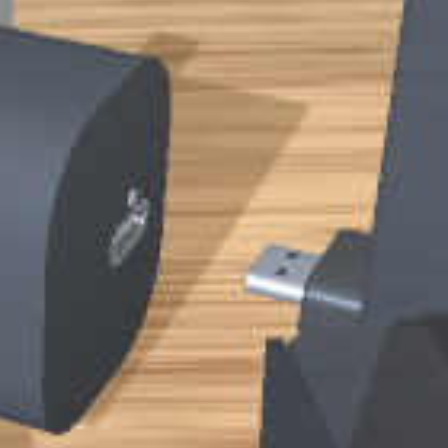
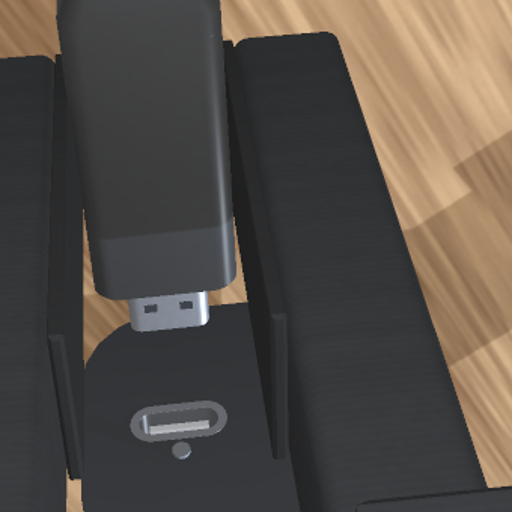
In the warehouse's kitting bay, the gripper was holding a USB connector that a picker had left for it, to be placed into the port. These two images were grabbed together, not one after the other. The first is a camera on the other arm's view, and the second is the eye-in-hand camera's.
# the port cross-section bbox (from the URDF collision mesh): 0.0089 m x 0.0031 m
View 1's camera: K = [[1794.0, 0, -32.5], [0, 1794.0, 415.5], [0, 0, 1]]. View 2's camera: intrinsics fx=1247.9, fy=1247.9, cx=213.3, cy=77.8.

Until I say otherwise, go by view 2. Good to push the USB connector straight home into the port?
Yes. It's lined up and straight, so slide it straight in.

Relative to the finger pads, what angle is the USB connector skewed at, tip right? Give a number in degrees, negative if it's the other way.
1
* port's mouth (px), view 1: [129, 232]
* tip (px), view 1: [256, 266]
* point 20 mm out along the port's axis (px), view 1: [303, 275]
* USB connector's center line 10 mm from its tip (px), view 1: [346, 289]
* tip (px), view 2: [170, 322]
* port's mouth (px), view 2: [178, 421]
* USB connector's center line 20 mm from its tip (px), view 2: [154, 170]
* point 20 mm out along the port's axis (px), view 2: [165, 287]
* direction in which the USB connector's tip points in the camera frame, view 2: [0.06, 0.84, 0.54]
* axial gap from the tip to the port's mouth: 14.8 mm
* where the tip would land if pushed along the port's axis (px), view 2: [179, 419]
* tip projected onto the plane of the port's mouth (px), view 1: [128, 234]
